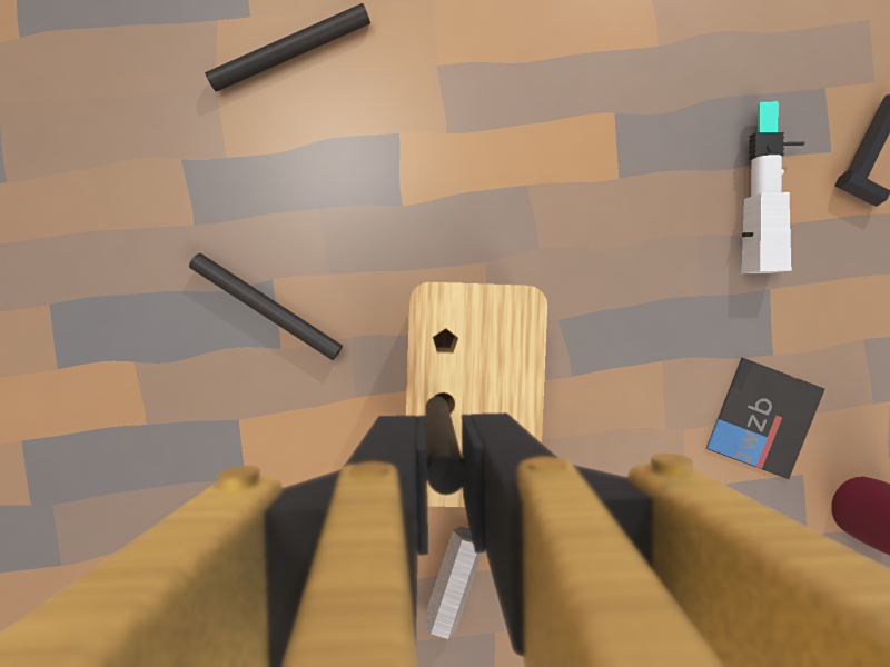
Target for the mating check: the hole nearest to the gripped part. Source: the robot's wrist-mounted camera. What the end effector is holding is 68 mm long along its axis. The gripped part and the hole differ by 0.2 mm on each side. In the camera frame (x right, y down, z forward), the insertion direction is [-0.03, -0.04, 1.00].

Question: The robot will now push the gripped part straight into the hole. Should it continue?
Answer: No. Move the gripped part 0.0022 m right and 0.0010 m up in the image. Then guide it straight in.
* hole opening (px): [443, 404]
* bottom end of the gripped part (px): [436, 407]
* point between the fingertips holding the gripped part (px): [444, 455]
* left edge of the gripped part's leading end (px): [425, 407]
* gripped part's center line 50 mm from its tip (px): [442, 449]
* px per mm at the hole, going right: 3.0
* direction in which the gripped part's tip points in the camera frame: [-0.04, -0.04, 1.00]
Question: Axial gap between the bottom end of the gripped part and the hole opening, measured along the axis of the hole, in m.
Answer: Can't tell exactly from nearly end-on: probably 0.0000 to 0.0100 m. A look from the side would help.
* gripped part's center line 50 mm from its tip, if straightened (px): [438, 449]
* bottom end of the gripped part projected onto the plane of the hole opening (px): [436, 407]
